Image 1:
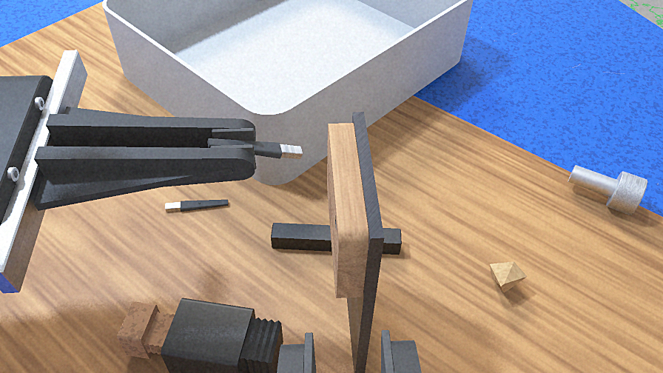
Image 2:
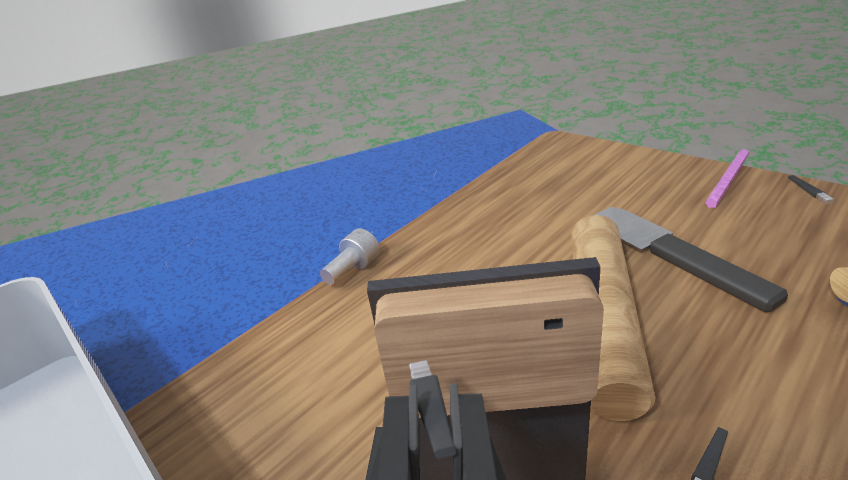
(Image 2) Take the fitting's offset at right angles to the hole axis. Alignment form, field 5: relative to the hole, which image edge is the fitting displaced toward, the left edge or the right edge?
Left edge

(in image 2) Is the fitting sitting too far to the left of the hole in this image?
Yes

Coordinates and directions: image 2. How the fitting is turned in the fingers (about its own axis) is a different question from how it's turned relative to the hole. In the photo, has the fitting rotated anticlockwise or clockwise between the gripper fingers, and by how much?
It has rotated 7° anticlockwise between the fingers.

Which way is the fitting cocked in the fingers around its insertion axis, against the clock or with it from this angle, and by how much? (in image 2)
Against the clock, 7°

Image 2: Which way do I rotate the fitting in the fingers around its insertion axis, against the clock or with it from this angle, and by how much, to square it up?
With the clock, 7°

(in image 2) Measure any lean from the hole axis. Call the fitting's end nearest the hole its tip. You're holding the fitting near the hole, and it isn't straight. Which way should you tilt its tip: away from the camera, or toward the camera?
toward

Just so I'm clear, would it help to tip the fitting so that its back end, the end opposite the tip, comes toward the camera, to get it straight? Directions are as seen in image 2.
No

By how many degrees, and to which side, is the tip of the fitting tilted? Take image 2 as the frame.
11° to the left

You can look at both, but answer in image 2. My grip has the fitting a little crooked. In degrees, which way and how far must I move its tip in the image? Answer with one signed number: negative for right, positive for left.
-11°
